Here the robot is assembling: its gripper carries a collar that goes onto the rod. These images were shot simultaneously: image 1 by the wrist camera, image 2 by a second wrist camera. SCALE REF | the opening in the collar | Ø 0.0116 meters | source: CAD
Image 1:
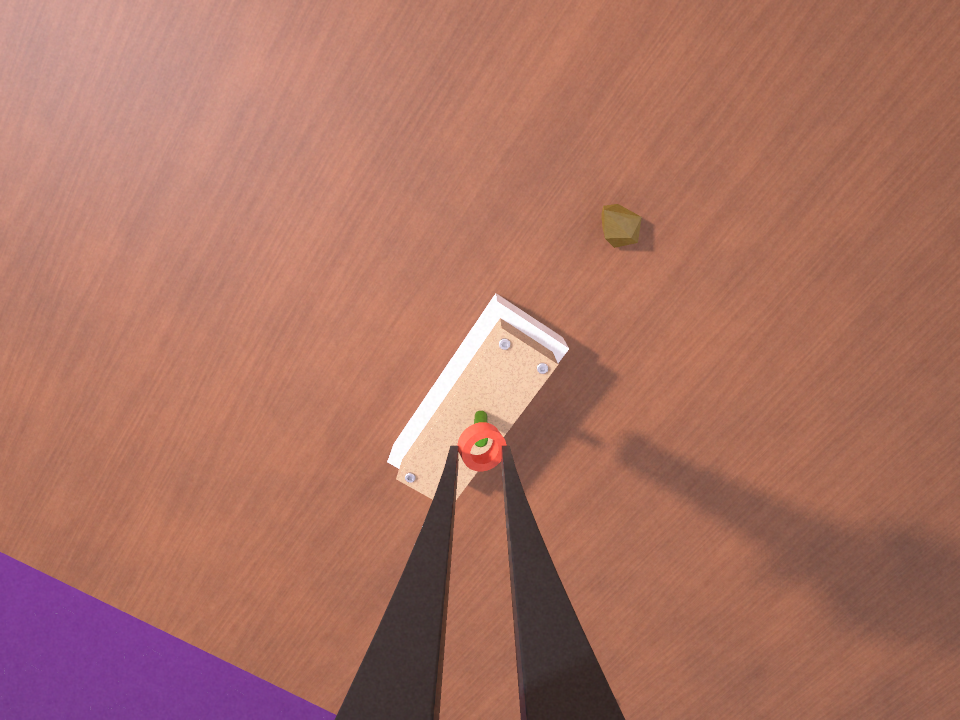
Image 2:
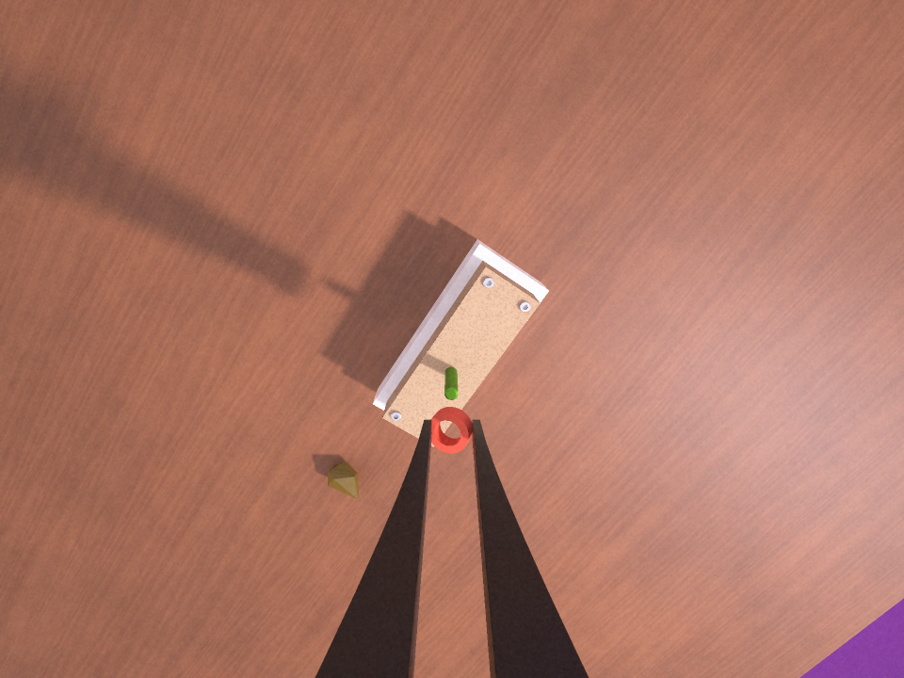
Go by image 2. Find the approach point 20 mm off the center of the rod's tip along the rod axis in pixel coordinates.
(451, 415)
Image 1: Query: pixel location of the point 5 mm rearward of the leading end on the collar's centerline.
(482, 448)
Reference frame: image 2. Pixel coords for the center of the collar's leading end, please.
(452, 426)
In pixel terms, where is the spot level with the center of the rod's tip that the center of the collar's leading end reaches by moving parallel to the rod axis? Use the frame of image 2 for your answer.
(452, 410)
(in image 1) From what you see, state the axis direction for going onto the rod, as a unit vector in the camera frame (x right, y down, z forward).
[0.01, -0.32, 0.95]
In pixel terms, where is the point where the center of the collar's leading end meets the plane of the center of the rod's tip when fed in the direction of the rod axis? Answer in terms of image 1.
(479, 425)
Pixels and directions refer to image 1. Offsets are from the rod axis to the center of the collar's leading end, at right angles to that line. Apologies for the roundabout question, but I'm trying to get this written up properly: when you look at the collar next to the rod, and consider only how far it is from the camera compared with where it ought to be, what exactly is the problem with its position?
It's too close to the camera
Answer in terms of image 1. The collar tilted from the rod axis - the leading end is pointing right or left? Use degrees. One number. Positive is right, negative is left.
-18
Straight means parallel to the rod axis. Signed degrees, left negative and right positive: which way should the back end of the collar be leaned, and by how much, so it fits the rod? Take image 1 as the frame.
-18°
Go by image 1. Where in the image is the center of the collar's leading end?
(479, 442)
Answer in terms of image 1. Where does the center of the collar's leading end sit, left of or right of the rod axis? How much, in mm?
Left, 1 mm
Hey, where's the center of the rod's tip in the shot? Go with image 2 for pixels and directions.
(451, 394)
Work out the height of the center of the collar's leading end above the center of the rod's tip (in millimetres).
15 mm
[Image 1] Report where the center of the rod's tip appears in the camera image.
(480, 442)
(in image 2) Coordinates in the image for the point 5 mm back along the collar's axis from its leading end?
(449, 431)
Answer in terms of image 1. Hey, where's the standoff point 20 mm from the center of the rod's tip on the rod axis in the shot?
(480, 465)
